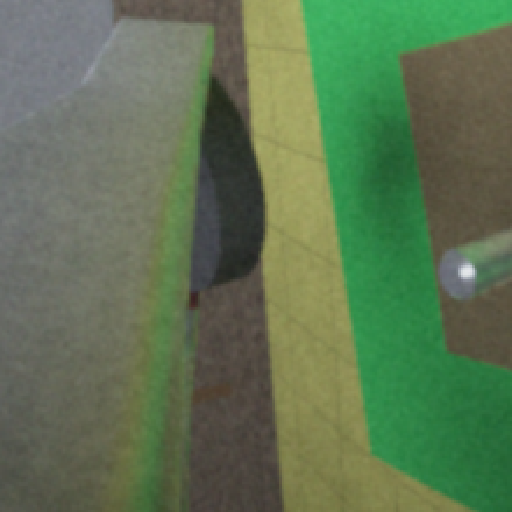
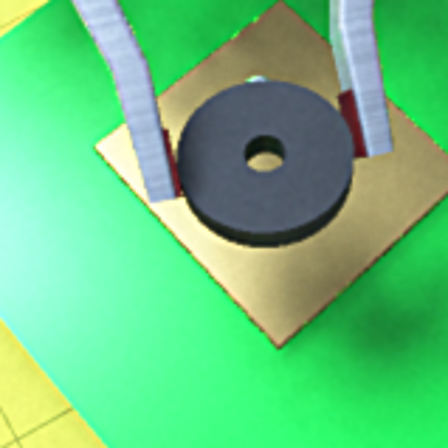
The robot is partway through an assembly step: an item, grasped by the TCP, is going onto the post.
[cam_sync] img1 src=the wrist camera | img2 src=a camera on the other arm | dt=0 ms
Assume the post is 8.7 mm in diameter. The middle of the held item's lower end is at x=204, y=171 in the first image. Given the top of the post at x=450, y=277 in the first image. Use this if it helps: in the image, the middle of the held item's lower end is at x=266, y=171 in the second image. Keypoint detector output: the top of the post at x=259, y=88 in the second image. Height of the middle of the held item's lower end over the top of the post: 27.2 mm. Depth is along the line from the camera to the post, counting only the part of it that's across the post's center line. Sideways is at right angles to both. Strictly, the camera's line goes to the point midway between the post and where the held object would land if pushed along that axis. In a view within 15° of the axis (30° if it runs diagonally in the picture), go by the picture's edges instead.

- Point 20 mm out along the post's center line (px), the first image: x=336, y=316
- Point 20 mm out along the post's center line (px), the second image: x=258, y=51
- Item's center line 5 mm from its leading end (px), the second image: x=265, y=159
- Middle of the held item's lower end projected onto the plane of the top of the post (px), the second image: x=266, y=211
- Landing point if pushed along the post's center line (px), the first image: x=344, y=147
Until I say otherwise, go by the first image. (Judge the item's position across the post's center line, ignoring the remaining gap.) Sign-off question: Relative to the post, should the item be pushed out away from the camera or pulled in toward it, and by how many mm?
In toward the camera, 22 mm
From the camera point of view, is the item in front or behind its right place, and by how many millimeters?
Behind, 22 mm
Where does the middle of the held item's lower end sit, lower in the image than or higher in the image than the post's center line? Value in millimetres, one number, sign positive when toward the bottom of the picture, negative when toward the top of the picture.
-28
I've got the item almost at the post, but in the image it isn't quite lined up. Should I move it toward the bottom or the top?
bottom
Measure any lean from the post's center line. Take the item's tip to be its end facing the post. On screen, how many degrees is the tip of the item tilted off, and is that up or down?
5°, up
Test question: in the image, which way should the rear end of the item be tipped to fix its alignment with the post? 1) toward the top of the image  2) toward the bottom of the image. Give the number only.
1
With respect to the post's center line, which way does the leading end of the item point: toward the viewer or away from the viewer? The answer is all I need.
Away
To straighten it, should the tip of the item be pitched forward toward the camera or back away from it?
The tip should be pitched forward toward the camera.
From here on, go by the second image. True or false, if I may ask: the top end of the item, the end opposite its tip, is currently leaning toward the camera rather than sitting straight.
False
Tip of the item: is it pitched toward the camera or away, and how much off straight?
Toward, 8°
